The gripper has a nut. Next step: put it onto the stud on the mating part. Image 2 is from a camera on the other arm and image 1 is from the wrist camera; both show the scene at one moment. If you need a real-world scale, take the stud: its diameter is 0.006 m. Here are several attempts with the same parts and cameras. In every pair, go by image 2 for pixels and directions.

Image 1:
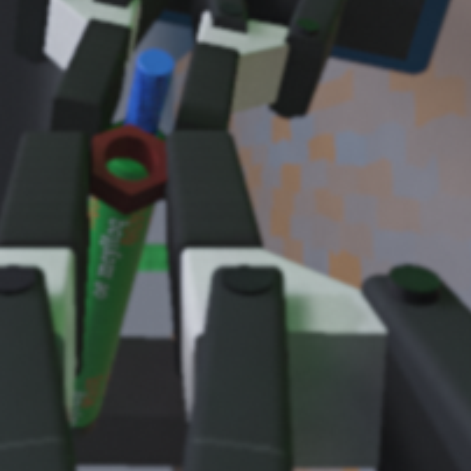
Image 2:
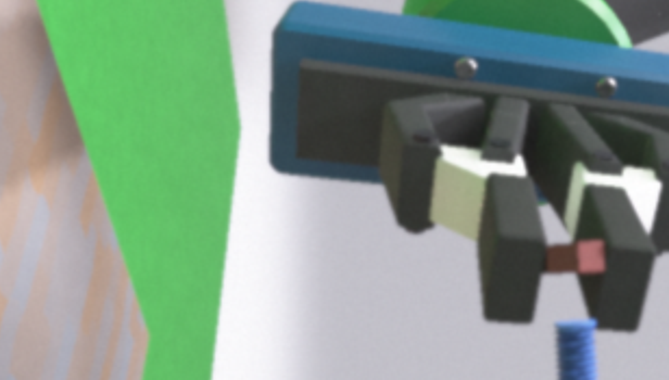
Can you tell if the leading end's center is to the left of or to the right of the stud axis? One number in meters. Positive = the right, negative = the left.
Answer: 0.000
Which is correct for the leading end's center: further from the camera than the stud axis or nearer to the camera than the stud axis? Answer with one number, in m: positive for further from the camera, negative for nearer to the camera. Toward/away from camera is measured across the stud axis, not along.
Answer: +0.028
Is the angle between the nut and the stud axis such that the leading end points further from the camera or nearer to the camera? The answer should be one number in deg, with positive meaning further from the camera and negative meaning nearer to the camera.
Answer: -1.6

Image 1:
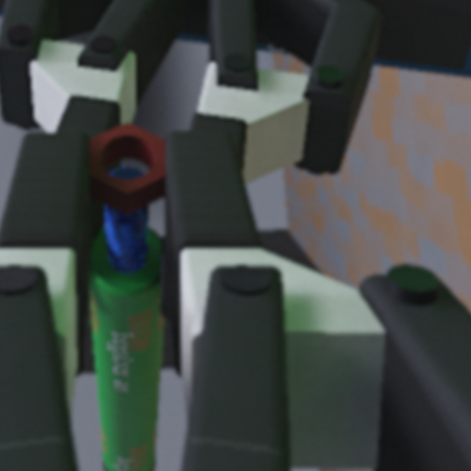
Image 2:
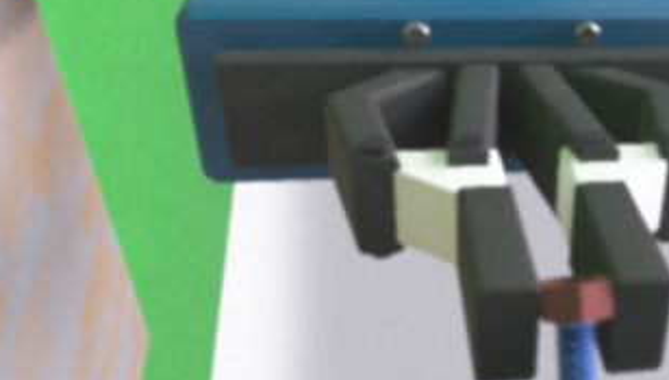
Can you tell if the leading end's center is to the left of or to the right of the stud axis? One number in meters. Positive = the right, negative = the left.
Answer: 0.000
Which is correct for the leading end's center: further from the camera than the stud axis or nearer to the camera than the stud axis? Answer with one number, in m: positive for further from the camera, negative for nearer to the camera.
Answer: 0.000
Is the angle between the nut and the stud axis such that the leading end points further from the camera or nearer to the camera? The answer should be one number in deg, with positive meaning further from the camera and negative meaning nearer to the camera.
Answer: +5.8

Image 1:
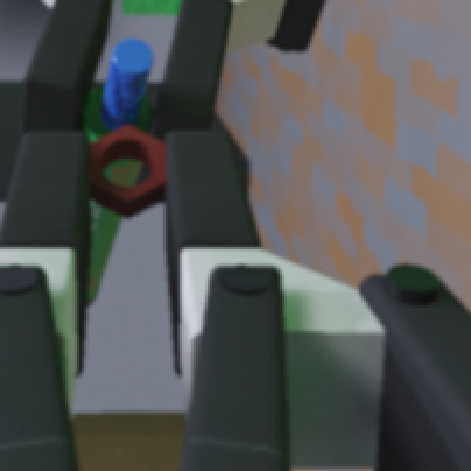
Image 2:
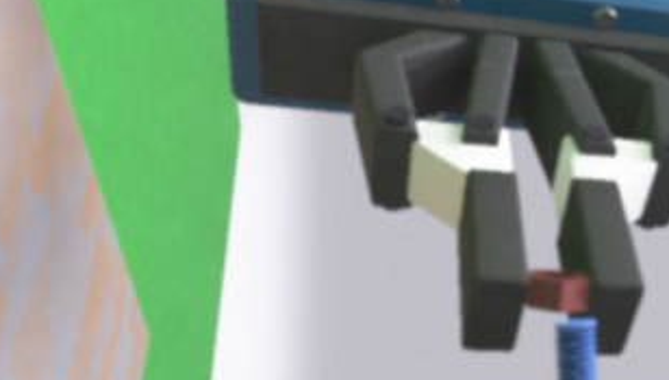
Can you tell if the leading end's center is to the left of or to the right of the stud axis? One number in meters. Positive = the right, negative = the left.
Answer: -0.003
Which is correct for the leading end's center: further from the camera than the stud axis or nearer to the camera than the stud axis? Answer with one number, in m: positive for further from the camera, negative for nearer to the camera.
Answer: +0.019
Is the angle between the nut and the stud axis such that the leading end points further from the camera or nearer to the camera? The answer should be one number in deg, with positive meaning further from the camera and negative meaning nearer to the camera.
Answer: +7.7

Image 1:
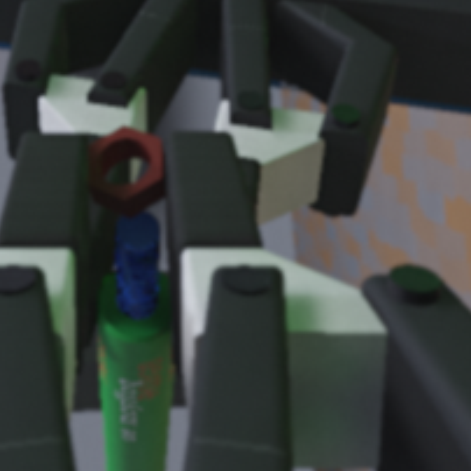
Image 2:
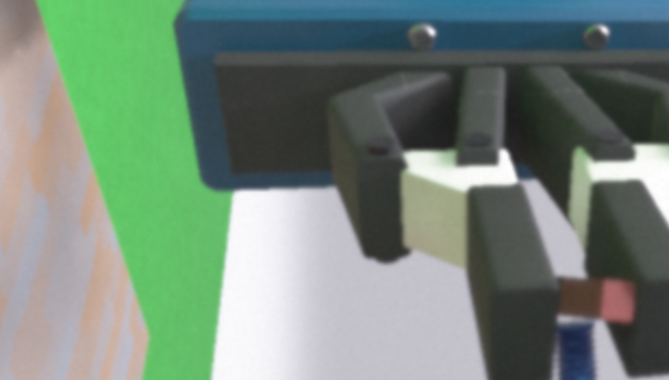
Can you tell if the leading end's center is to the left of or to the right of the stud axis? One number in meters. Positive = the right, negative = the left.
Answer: +0.002
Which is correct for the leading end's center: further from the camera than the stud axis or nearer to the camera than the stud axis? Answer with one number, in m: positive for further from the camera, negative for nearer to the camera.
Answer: -0.006
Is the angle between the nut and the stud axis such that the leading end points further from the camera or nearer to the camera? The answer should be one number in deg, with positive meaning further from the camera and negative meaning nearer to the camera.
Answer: -2.5
